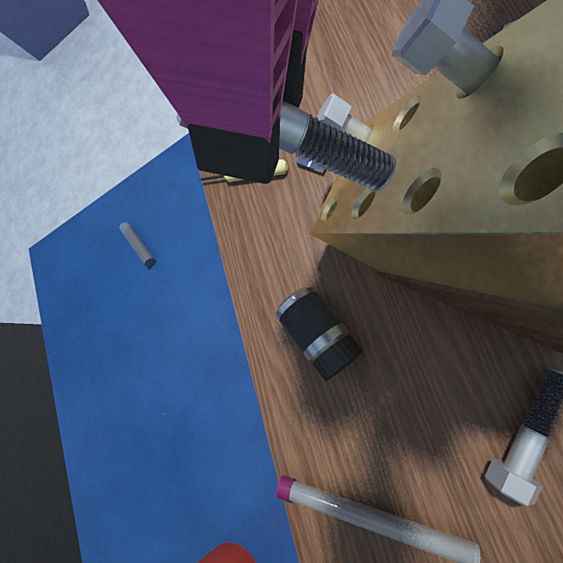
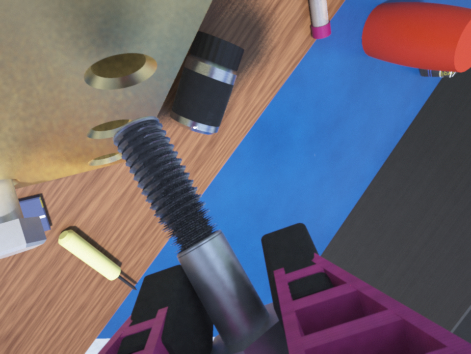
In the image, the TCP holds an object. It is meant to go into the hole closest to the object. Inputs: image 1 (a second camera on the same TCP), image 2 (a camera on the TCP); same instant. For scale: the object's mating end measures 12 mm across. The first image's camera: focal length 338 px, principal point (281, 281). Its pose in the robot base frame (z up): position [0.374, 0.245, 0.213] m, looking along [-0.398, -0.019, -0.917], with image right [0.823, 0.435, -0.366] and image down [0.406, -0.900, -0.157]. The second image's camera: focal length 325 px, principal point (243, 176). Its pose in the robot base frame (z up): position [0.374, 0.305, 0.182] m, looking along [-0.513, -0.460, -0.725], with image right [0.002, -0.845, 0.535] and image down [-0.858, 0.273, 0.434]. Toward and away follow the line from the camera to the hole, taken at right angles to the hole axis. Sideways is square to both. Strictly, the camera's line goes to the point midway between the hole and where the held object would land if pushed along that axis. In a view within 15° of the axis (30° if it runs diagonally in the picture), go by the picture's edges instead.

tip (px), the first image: (383, 173)
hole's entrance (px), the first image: (420, 191)
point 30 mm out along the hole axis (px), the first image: (342, 141)
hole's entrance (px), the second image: (122, 72)
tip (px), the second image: (135, 128)
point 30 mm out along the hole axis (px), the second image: (164, 197)
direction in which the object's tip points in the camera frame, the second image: [-0.50, -0.86, 0.08]
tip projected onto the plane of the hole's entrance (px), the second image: (119, 81)
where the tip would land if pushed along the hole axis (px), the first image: (412, 192)
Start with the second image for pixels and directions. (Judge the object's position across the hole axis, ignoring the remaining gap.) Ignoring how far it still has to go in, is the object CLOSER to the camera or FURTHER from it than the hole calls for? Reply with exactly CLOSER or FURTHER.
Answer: FURTHER
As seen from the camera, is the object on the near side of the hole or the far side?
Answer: far
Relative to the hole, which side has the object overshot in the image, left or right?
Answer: Left
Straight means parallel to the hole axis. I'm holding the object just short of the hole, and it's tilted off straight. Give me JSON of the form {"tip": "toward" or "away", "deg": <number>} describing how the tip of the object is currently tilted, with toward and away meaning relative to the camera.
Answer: {"tip": "away", "deg": 4}
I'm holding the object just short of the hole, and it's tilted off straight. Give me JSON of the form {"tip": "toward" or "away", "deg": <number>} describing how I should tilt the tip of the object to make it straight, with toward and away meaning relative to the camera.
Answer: {"tip": "toward", "deg": 4}
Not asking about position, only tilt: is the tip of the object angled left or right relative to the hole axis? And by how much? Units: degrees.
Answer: 10° left
